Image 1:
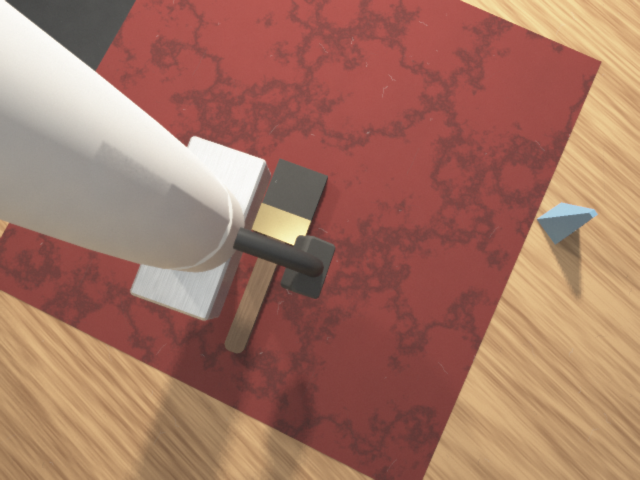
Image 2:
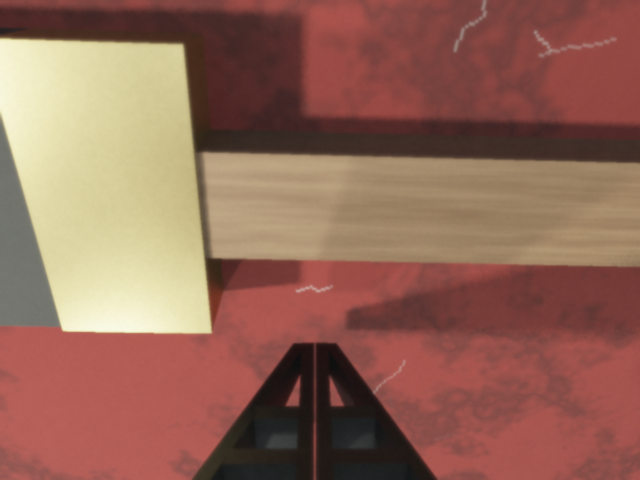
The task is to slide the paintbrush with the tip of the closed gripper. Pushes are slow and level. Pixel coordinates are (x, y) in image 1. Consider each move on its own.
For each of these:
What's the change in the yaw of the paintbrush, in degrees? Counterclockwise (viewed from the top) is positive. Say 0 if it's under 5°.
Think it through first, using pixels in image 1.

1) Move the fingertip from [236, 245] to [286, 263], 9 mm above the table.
Center of mass: [276, 238]
Looking along the push, its line passes 18 mm right of the center of mass.
Pushing on the right turns it counterclockwise.
Answer: 21

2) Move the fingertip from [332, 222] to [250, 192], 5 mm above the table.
Center of mass: [276, 238]
Looking along the push, its line passes 32 mm right of the center of mass.
Pushing on the right turns it counterclockwise.
Answer: 37

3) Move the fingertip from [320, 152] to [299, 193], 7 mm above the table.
Center of mass: [276, 238]
The line of the push goes through the center of mass.
That leaves almost no lever to turn it.
Answer: 0
